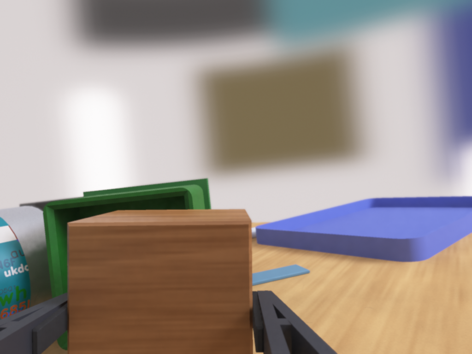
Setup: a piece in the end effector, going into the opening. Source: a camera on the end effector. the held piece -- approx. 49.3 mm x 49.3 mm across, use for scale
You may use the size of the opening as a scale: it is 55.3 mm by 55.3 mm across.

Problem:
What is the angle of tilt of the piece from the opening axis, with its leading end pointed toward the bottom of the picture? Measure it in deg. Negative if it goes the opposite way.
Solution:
1
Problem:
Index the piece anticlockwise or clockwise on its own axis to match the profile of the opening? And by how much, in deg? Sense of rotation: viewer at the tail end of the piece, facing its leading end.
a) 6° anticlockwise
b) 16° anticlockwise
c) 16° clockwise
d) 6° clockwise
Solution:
a
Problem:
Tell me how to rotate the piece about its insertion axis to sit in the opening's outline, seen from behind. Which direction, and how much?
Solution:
Counterclockwise, 6 degrees
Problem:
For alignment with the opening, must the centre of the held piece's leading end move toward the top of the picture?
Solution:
no
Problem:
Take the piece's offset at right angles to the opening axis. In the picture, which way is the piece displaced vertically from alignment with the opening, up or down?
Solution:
Up
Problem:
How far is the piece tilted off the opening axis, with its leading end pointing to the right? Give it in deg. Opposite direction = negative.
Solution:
-1
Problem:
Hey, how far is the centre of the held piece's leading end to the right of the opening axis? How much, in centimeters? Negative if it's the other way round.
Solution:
2.5
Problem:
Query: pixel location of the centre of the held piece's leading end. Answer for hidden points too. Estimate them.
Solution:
[182, 272]
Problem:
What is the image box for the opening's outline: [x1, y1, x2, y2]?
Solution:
[51, 195, 197, 342]
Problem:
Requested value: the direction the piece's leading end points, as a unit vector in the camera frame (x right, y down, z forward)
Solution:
[-0.02, 0.02, 1.00]
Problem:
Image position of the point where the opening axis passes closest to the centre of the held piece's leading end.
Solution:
[117, 274]
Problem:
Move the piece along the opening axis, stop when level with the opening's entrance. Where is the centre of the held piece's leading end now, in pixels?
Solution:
[185, 267]
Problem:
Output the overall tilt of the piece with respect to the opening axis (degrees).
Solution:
2°
